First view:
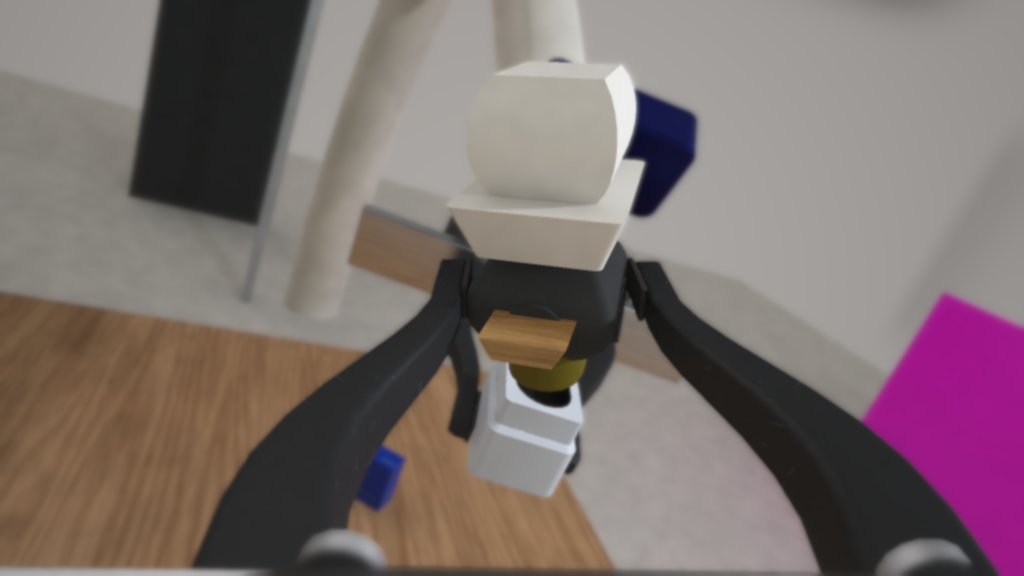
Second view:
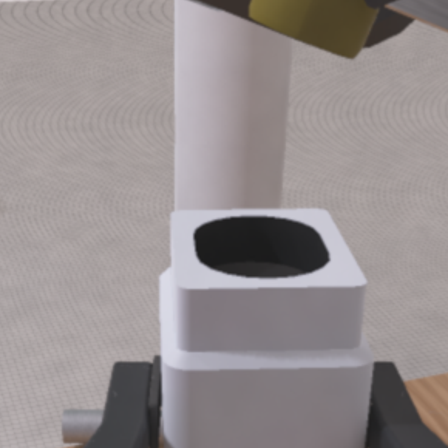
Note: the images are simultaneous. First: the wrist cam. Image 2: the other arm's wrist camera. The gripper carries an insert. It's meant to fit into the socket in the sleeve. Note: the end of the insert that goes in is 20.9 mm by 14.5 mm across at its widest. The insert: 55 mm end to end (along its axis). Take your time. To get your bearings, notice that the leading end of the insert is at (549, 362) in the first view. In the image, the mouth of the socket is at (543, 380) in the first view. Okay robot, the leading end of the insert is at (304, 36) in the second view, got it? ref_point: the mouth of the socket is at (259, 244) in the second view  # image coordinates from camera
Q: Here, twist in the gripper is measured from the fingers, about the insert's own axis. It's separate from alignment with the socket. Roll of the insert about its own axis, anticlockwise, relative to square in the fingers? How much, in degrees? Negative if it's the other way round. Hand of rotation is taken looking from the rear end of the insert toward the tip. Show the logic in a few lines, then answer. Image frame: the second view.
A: Across its tip, its midline runs from (253, 14) to (355, 57)
Square in the fingers, that would run from (252, 15) to (353, 56)
So it's rolled about 15° clockwise
Final answer: -15

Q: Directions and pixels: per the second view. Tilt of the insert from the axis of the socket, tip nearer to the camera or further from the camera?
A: nearer

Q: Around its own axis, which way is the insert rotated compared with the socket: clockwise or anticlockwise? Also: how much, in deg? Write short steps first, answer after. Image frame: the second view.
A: Across its tip, its midline runs from (253, 14) to (355, 57)
Matched to the socket, that would run from (252, 15) to (353, 56)
So it's rolled about 15° clockwise
Final answer: 15° clockwise

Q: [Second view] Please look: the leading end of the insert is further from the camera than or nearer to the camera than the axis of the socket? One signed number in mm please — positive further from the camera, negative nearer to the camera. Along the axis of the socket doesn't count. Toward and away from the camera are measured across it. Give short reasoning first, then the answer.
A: The second view: tip at (304, 36), socket at (259, 244)
The first view: tip at (549, 362), socket at (543, 380)
Let g be the gap along the axis, d the offset away from the second view's camera, and s the offset to the right in the second view
s ≈ 4.0 mm
In the second view it looks 25.6 mm out along the axis: 0.94 g + 0.33 d - 0.01 s = 25.6
In the first view it looks 3.7 mm out along the axis: 0.86 g - 0.5 d - 0.07 s = 3.7
Solving: g = 18.7 mm, d = 24.3 mm
Final answer: 24.3

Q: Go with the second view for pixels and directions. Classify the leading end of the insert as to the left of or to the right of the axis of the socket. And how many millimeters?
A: 4.0 mm right

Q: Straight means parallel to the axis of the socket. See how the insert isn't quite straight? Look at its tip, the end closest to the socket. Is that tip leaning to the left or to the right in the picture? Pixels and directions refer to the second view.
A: Left

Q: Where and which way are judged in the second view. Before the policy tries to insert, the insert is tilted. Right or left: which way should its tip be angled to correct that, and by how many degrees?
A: Right, 20 degrees
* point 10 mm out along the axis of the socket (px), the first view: (558, 348)
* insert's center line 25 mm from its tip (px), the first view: (554, 245)
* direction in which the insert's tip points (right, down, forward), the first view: [-0.01, 0.90, 0.43]
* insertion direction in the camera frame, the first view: [-0.35, 0.84, 0.41]
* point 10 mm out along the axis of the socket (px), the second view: (263, 154)
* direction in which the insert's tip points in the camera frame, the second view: [-0.35, 0.83, 0.44]
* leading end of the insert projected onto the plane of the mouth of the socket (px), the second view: (295, 185)
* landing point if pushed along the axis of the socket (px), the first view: (515, 432)

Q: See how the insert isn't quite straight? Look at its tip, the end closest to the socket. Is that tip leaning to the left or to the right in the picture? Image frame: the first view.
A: Right
